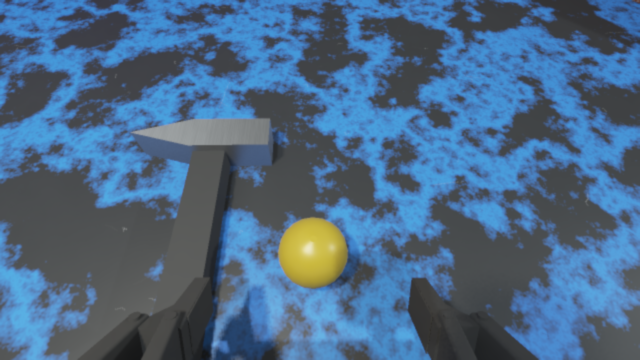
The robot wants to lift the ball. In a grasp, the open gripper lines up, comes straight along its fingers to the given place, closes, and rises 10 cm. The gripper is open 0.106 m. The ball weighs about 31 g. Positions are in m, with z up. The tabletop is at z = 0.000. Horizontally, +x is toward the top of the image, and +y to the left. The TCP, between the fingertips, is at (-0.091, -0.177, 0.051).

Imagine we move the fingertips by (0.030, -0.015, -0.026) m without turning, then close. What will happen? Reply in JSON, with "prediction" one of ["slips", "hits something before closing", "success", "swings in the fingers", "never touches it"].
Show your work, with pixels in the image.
Open fingertips: (255, 256) and (414, 256)
Their height above the table: 0.025 m
Way in: clear.
The fingers overlap it by 0.019 m from their tips.
Width at the pads: 0.044 m
Once gripped, the pads press on it about 20° from head-on.
Weight: about 31 g
Center of mass: (313, 252)
The pads can hold that.
Answer: {"prediction": "success"}
